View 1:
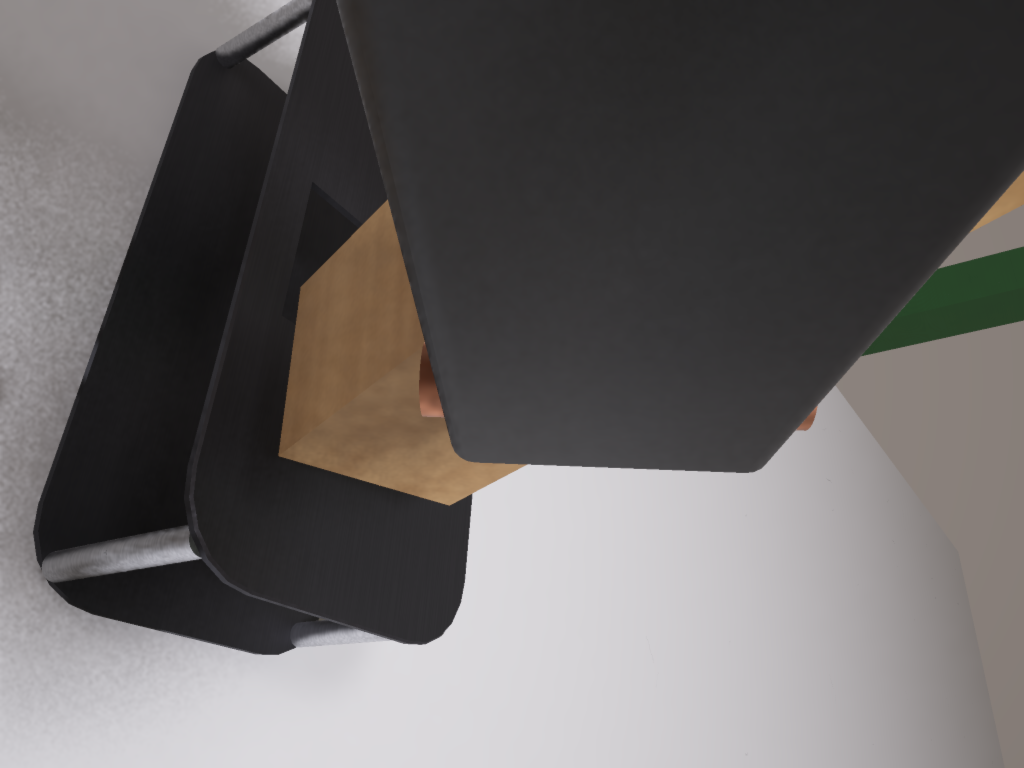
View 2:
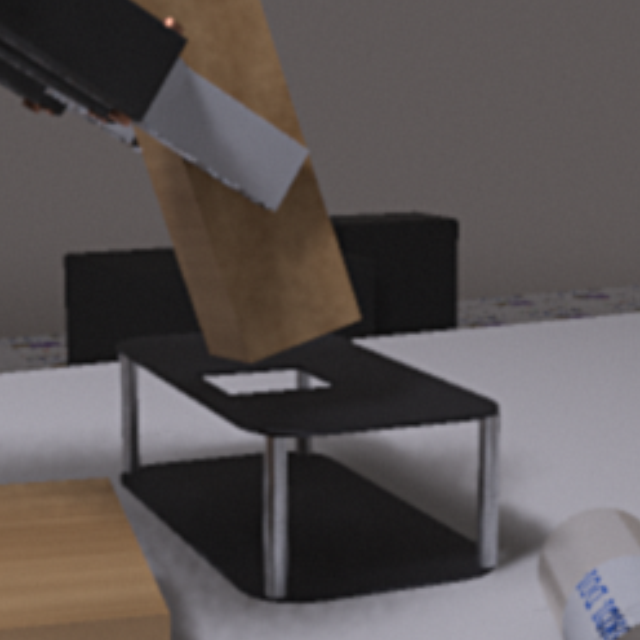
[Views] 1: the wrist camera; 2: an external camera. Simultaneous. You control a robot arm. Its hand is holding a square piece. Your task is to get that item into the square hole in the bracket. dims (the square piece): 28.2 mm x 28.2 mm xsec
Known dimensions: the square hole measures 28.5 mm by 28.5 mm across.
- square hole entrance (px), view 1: (354, 288)
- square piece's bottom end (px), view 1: (375, 396)
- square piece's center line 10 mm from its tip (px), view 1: (413, 369)
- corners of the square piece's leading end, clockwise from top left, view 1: (300, 287), (451, 350), (449, 505), (278, 456)
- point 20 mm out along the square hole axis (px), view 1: (441, 256)
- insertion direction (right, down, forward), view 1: [-0.84, 0.21, 0.50]
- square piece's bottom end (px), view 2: (284, 336)
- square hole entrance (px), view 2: (266, 378)
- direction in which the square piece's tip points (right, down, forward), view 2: [0.29, 0.93, 0.22]
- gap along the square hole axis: 16 mm
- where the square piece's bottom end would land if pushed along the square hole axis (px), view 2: (284, 402)
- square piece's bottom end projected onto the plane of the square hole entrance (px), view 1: (302, 417)
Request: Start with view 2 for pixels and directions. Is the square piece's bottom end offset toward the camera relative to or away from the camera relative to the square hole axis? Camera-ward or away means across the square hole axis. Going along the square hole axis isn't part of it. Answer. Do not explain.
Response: toward
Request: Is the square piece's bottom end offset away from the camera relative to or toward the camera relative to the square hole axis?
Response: toward
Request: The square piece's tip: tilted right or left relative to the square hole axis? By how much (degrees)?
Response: 18 degrees right
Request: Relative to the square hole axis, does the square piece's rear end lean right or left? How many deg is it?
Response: 18 degrees left
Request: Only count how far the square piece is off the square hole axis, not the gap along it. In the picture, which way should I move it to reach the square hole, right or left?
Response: left
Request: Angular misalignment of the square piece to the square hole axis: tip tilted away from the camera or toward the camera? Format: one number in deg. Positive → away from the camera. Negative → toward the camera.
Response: 1
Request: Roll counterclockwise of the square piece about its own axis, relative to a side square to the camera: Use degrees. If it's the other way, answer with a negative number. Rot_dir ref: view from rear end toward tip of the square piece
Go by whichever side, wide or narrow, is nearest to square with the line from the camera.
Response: 19
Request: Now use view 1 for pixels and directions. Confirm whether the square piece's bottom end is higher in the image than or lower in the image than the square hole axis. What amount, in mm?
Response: 18 mm lower
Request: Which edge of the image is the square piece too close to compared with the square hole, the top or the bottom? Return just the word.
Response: bottom
